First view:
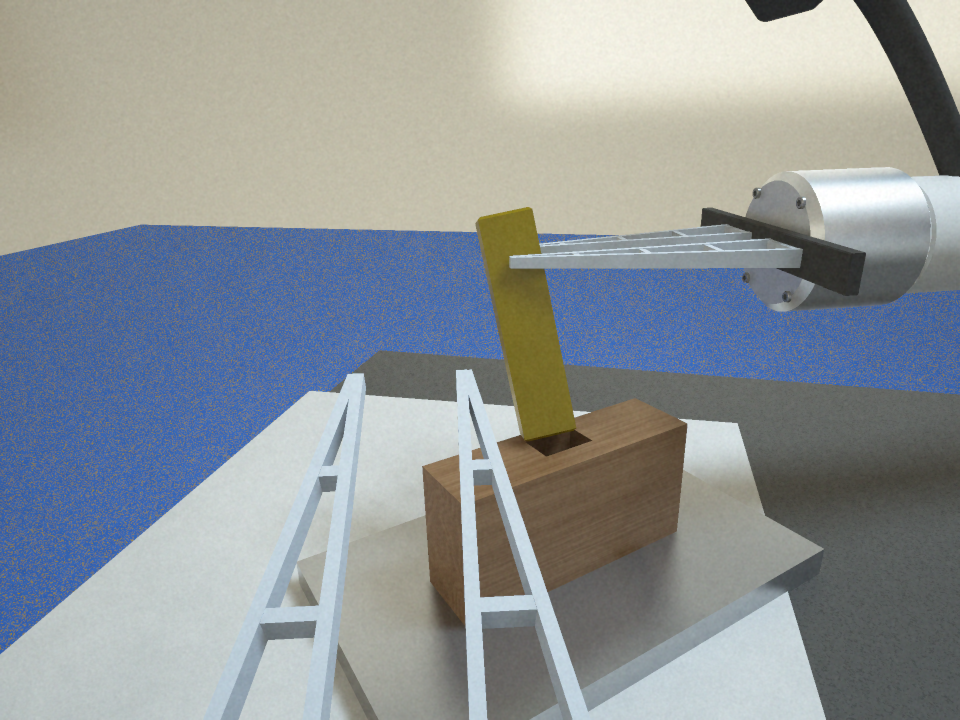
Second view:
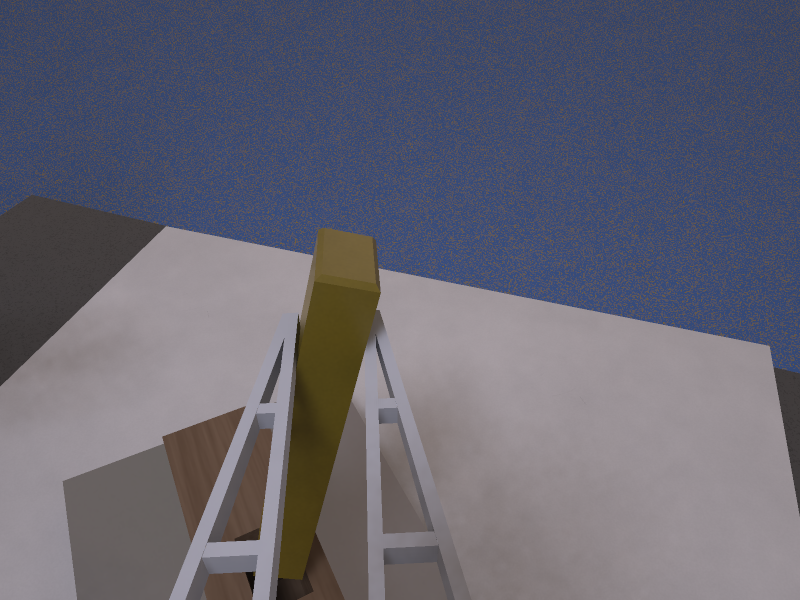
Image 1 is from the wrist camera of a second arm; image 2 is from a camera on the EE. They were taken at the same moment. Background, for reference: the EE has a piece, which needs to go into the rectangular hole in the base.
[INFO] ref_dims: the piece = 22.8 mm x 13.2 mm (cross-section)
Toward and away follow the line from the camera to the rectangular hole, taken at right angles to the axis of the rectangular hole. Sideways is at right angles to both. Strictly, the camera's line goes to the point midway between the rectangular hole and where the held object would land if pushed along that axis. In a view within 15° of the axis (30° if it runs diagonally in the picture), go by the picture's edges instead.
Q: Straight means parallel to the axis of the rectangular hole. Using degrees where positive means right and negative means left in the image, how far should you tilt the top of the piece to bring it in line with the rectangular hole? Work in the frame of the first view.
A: 12°
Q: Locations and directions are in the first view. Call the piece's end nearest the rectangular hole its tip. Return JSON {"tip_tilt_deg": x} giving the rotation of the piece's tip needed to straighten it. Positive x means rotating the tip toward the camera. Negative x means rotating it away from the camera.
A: {"tip_tilt_deg": -12}
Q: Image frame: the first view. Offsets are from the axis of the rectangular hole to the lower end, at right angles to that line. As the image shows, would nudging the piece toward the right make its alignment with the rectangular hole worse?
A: No
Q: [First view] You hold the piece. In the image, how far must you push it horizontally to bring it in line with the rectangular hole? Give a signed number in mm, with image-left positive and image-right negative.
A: -4.7 mm
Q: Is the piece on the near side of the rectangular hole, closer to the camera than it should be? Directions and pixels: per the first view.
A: No
